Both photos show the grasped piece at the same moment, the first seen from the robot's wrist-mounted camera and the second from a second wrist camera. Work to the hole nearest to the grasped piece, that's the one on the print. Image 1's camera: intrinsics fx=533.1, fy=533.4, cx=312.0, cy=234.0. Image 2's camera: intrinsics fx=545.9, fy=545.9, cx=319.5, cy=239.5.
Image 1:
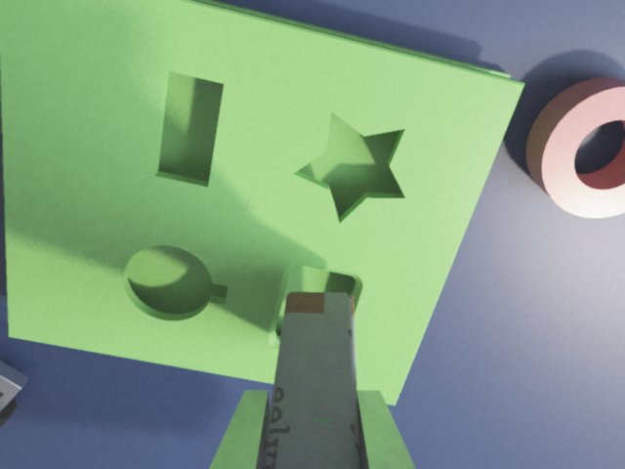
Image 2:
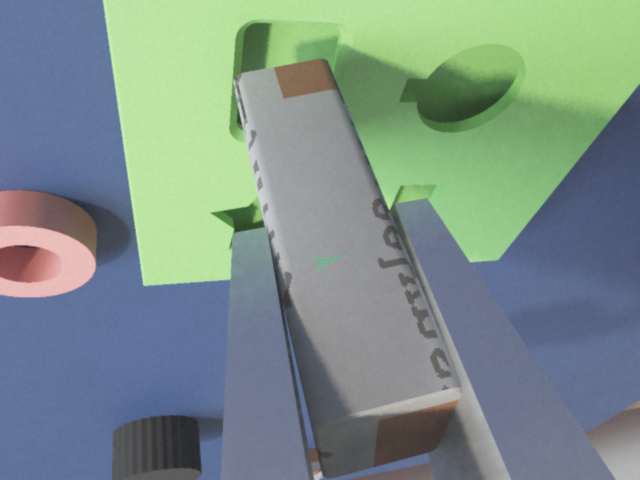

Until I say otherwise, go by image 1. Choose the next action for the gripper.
Tilt the grasped piece's rear end 2° to the right and 2° nearer to the camera, pivoting on its tip. Roll it 13° clockwise, as seen from its rear end. Shift the grasped piece 1.2 mm to the left. Then push it straight in.

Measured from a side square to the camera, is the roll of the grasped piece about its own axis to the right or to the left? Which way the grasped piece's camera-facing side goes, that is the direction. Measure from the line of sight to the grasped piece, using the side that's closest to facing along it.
Left
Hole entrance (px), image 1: [314, 312]
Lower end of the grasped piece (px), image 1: [319, 329]
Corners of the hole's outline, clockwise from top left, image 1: [291, 266], [358, 280], [335, 355], [272, 343]
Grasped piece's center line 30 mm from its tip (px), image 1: [314, 442]
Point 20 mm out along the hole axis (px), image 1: [314, 371]
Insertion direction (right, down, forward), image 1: [0.00, -0.45, 0.89]
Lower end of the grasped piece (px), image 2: [287, 119]
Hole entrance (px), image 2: [287, 88]
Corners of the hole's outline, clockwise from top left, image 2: [246, 27], [346, 32], [320, 136], [236, 136]
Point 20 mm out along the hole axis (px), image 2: [309, 179]
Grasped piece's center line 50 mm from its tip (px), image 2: [381, 428]
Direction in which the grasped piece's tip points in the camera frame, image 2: [-0.23, -0.78, 0.58]
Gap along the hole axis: 6.9 mm
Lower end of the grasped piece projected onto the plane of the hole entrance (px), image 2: [280, 90]
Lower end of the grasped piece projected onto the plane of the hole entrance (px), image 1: [319, 311]

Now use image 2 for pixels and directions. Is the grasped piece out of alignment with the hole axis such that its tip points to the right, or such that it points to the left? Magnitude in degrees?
Left, 3°

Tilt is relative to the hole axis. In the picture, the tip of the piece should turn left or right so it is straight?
right
